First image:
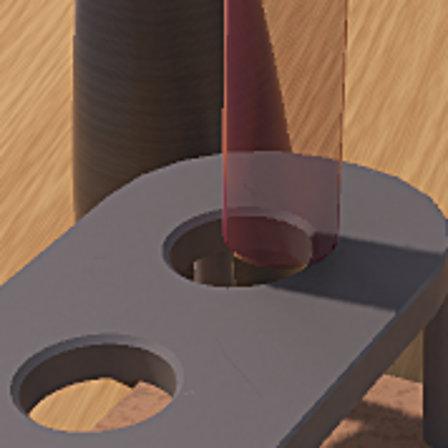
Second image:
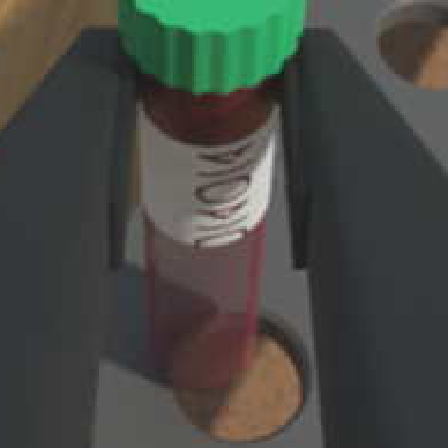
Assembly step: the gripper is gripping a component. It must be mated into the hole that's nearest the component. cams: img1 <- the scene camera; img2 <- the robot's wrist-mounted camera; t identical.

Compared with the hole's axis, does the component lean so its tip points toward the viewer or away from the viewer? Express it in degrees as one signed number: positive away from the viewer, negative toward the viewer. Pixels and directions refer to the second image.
3
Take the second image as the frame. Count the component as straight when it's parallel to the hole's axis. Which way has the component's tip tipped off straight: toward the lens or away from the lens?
Away from the lens, by 3°.
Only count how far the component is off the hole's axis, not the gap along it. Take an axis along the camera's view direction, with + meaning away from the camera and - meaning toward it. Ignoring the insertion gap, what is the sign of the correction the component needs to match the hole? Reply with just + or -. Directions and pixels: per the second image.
-
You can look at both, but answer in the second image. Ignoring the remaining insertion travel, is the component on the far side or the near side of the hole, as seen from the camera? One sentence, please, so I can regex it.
It is on the far side.
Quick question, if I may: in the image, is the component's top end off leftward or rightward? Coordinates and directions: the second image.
It is off 4° leftward.
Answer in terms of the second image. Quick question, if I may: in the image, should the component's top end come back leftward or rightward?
It should come back 4° rightward.
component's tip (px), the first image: (280,244)
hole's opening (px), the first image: (240,245)
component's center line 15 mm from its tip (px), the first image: (283,117)
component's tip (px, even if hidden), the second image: (201,342)
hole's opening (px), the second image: (238,370)
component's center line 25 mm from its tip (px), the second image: (204,241)
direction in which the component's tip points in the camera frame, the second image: [-0.06, 0.67, 0.74]
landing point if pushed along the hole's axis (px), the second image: (200,348)
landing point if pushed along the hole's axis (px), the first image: (281,256)
